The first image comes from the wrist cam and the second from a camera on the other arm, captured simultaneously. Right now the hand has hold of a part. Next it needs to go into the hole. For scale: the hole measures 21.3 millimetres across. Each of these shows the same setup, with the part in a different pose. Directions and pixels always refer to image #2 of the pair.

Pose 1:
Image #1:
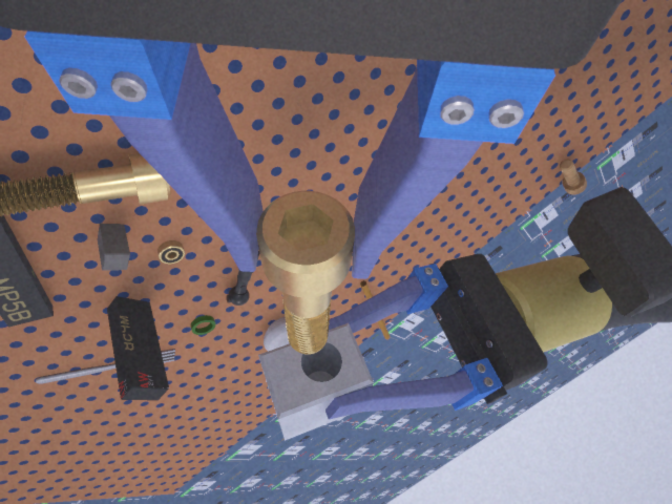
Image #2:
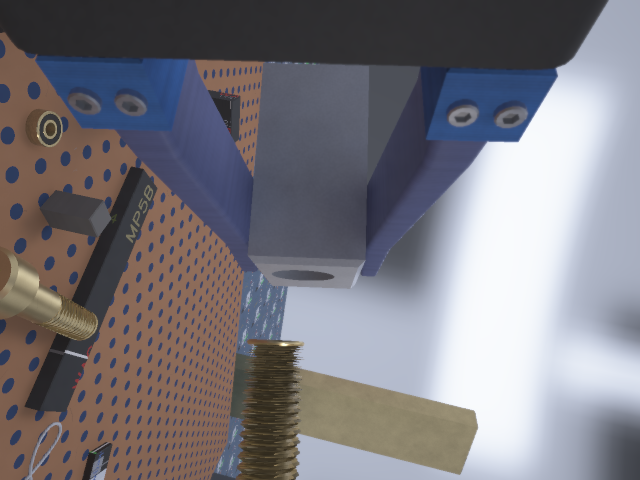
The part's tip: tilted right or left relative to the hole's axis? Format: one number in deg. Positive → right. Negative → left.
0

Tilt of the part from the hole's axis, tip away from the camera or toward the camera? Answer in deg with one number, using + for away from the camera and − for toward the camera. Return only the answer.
0

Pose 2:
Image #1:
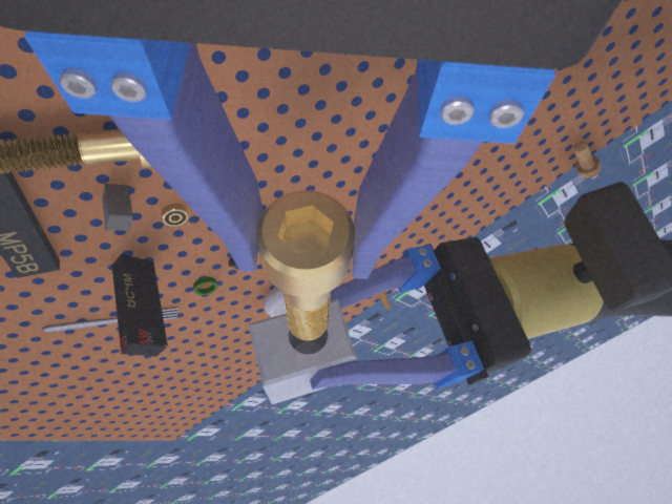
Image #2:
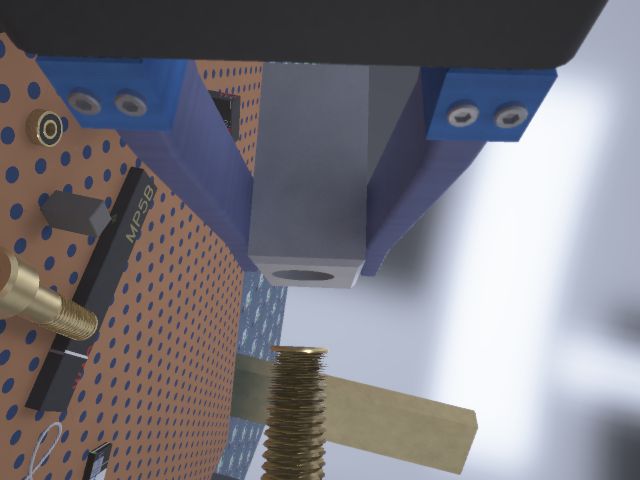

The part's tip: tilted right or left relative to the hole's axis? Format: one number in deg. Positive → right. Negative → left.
0

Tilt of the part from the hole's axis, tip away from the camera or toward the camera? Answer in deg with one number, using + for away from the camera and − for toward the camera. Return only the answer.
0
